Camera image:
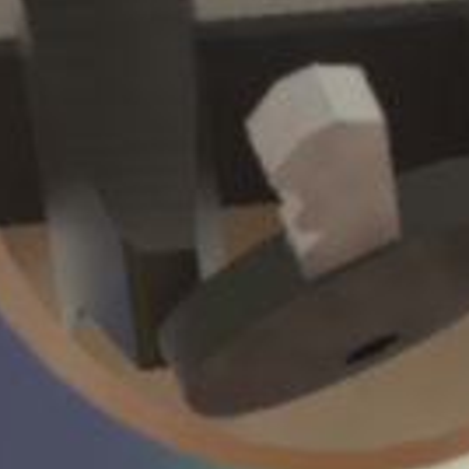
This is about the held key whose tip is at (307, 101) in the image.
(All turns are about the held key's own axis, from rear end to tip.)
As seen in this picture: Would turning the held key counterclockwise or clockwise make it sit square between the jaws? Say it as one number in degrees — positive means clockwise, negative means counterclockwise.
+20.0
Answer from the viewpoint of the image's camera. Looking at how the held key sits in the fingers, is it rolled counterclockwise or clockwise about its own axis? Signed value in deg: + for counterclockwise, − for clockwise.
+20.0
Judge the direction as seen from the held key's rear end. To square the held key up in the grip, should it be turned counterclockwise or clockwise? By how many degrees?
counterclockwise, 20.0°
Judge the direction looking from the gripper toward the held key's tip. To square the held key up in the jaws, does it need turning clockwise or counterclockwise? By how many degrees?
counterclockwise, 20.0°
